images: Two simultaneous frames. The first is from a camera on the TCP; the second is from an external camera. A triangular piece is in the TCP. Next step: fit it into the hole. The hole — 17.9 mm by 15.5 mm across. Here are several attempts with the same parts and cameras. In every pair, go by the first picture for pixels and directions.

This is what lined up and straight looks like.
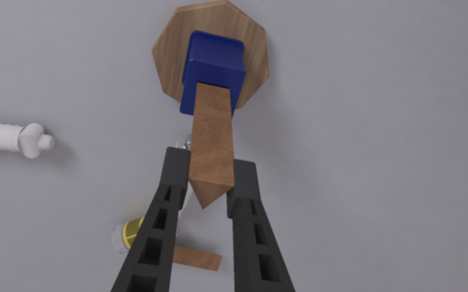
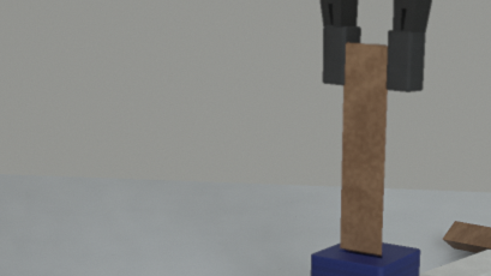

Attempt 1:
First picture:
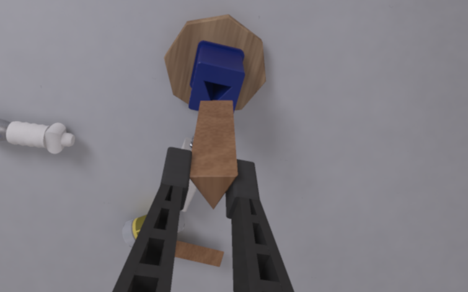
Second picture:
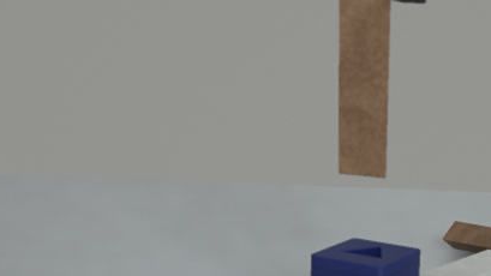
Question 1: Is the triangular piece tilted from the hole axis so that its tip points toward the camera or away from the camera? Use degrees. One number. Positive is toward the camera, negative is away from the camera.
-5
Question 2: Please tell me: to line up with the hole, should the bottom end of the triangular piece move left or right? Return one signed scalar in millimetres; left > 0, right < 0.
0.7
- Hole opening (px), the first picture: (215, 91)
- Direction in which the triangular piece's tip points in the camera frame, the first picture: [0.02, -0.44, 0.90]
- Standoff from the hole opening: 29.9 mm

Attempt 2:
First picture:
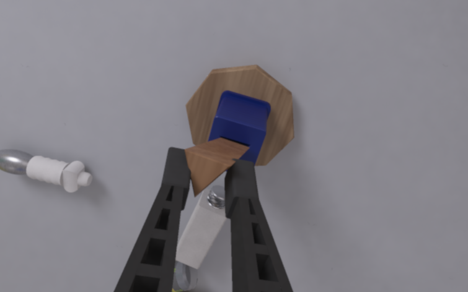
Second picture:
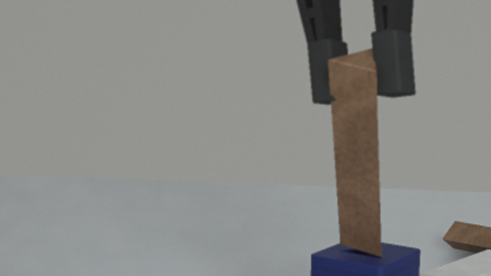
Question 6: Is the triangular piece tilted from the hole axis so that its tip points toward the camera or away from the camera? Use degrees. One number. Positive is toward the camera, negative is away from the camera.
-22
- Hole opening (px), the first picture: (233, 148)
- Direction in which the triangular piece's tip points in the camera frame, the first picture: [0.19, -0.04, 0.98]
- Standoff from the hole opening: 2.8 mm

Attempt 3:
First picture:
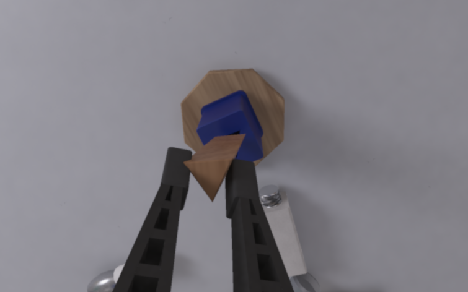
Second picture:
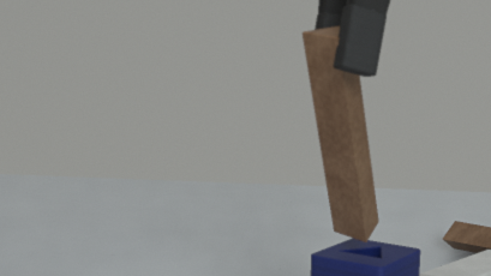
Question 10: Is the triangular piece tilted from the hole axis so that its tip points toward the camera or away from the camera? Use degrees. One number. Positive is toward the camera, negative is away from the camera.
-14
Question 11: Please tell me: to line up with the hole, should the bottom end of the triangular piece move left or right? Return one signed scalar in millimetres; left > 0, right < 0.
0.8
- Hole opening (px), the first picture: (230, 143)
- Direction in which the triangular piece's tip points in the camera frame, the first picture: [0.15, -0.11, 0.98]
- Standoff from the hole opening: 7.3 mm

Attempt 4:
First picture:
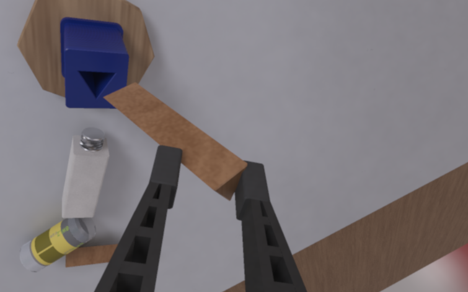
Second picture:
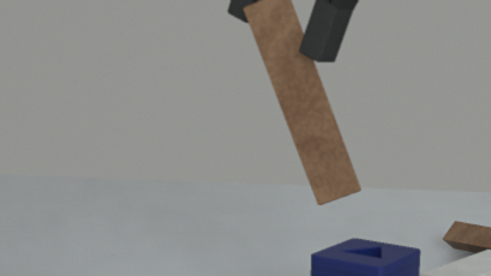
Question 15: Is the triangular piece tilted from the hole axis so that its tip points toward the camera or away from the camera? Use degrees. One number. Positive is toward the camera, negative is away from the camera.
4
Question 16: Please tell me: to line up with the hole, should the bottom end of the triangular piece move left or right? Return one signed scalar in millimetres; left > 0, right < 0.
9.7
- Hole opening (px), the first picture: (97, 81)
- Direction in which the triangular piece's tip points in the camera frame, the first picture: [-0.70, -0.49, 0.52]
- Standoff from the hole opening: 19.6 mm
